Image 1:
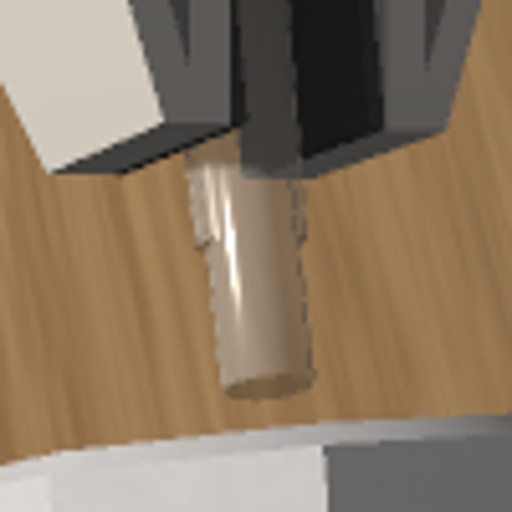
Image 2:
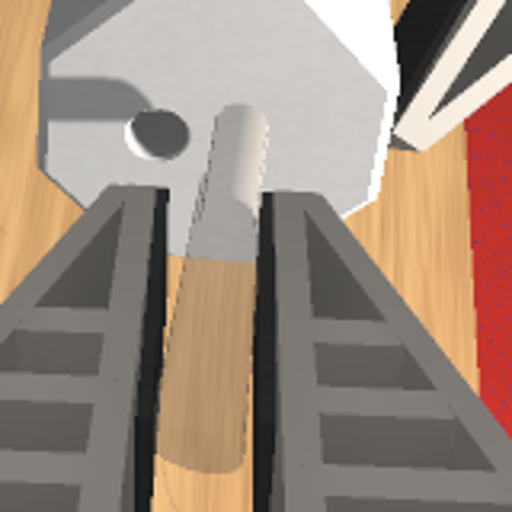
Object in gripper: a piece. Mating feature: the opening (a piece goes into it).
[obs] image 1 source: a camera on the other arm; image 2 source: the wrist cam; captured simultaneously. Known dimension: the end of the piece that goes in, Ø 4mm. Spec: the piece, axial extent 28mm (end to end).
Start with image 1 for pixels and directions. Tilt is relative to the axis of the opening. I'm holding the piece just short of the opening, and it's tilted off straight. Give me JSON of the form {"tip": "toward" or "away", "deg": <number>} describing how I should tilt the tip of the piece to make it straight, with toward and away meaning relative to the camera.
{"tip": "away", "deg": 11}
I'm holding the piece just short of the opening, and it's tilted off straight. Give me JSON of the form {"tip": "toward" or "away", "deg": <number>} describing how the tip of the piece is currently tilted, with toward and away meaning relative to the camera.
{"tip": "toward", "deg": 11}
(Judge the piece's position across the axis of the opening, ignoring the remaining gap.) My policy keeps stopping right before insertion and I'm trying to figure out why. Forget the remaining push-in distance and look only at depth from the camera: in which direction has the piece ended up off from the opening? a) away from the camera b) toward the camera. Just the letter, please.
b
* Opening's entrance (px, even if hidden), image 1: (354, 444)
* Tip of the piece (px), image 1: (268, 388)
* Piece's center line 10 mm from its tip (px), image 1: (244, 170)
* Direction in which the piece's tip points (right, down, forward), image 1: [0.11, 0.96, -0.24]
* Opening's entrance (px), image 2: (157, 135)
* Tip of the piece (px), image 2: (242, 122)
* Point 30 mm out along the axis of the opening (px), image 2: (129, 431)
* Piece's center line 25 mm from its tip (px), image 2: (201, 407)
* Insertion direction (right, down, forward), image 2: [0.04, -0.56, 0.83]
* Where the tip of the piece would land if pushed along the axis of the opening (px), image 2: (242, 103)
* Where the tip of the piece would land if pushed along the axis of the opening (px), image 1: (273, 443)
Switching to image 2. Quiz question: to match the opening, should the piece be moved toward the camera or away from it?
Away from it
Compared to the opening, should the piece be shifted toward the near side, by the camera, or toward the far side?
Toward the far side, 3 mm.
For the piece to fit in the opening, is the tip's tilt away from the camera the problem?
No
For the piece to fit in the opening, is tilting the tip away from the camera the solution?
Yes
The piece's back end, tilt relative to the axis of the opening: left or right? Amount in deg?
Left, 5°
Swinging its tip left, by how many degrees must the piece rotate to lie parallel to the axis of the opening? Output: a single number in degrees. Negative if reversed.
5
